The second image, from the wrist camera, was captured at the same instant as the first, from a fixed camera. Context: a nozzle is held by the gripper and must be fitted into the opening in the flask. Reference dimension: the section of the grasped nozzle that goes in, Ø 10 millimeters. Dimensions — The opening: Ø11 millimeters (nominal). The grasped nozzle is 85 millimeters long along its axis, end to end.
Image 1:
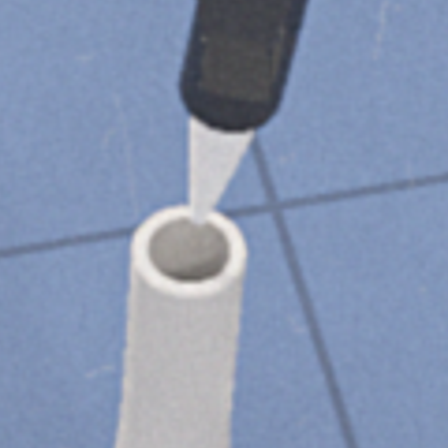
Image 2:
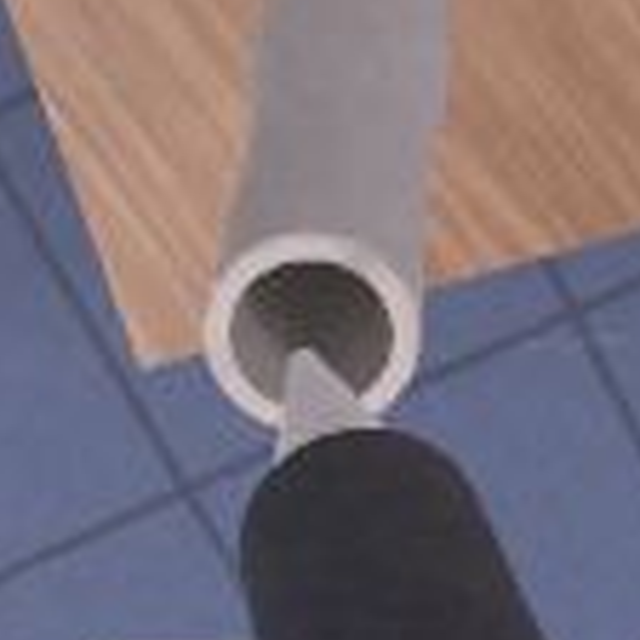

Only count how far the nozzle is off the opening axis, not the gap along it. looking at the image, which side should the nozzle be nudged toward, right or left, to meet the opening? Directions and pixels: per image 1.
left
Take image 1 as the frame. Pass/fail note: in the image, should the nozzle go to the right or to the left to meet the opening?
To the left
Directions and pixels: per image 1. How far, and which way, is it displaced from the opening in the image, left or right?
1 mm right
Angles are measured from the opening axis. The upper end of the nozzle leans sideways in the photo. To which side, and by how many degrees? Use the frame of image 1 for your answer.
Right, 4.4°
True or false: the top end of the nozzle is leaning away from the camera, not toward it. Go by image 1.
False
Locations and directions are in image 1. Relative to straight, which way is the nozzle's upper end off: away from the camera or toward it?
Its upper end is off toward the camera.
